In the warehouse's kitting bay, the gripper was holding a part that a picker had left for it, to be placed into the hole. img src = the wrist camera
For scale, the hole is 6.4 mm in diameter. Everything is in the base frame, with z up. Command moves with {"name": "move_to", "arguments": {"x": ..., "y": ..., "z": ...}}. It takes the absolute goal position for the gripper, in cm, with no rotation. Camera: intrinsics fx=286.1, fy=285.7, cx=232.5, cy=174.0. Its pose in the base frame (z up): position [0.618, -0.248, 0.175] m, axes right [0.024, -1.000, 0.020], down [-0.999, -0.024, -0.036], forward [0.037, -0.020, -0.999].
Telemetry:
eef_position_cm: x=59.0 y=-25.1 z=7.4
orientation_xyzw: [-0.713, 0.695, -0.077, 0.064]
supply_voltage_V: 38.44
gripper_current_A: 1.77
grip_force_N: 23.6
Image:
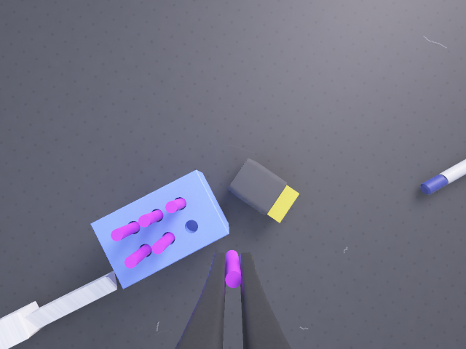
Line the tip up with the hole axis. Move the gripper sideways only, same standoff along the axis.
{"name": "move_to", "arguments": {"x": 59.7, "y": -23.2, "z": 7.4}}
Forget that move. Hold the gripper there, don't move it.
{"name": "move_to", "arguments": {"x": 59.0, "y": -25.1, "z": 7.4}}
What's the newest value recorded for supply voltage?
38.44 V
